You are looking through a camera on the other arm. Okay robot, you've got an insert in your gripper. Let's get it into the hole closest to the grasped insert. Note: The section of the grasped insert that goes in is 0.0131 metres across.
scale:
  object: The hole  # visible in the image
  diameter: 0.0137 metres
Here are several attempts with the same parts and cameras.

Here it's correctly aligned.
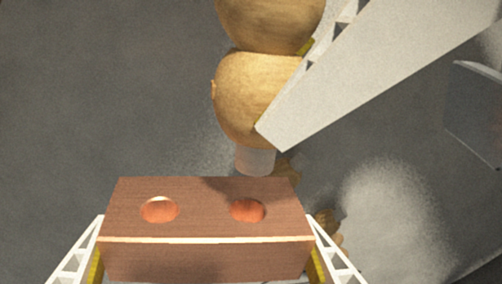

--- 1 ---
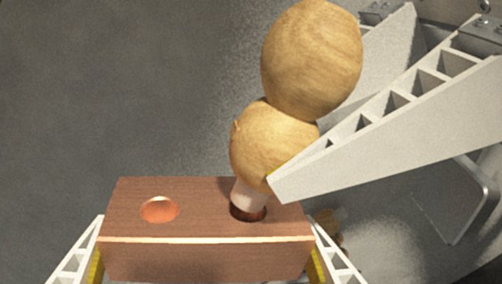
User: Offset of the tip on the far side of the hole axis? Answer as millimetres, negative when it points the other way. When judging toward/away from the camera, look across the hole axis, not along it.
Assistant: 2

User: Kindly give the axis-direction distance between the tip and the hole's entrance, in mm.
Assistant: 2 mm
